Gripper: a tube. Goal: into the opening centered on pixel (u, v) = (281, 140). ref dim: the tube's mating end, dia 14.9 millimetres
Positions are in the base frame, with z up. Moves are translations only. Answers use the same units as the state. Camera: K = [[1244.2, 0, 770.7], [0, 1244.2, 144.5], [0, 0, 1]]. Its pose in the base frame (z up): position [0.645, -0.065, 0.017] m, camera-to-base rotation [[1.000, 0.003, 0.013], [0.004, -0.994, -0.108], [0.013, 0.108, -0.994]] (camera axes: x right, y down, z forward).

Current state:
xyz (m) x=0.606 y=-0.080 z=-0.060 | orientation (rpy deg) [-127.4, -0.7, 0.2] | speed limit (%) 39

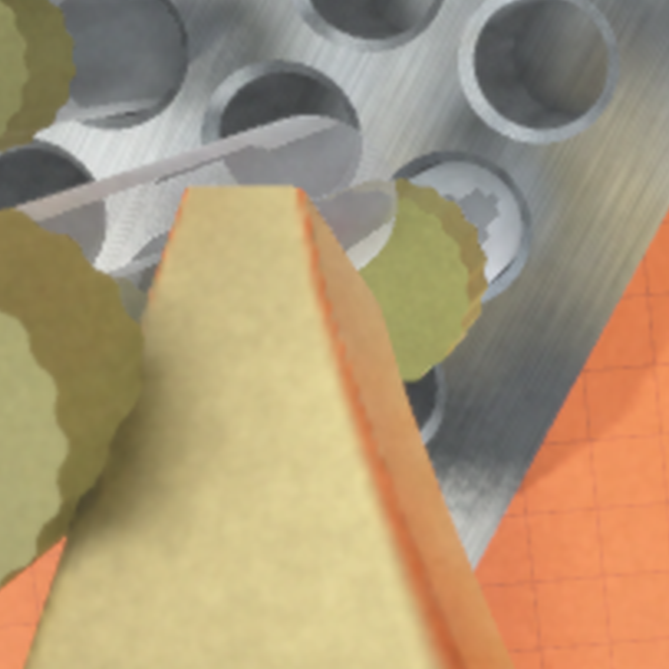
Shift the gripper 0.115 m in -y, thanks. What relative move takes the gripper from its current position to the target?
x=0.000 y=-0.115 z=0.000

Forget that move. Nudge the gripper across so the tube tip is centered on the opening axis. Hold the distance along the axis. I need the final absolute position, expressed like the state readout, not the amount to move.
x=0.591 y=-0.078 z=-0.060
